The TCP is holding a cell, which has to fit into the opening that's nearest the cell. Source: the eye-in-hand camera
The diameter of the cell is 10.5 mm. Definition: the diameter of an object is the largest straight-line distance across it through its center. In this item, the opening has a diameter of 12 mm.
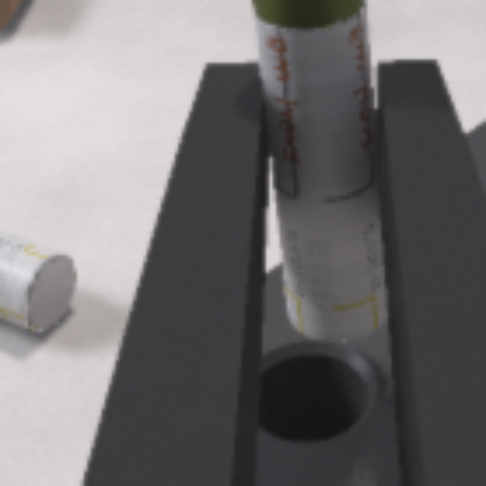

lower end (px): (339, 309)
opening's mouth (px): (308, 389)
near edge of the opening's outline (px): (310, 434)
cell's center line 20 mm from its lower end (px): (322, 138)
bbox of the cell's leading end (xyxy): [290, 276, 389, 344]
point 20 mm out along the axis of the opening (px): (296, 222)
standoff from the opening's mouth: 7.1 mm
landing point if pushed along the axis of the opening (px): (342, 365)

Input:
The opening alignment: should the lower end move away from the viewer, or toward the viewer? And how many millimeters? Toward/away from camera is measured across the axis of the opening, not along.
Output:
3.0 mm toward

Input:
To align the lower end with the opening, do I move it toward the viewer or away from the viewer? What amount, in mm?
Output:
3.0 mm toward

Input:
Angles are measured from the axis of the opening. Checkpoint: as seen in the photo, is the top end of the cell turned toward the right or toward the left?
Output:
left

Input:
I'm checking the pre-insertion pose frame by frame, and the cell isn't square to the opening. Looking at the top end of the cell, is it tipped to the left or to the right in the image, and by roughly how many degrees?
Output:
To the left, about 2°
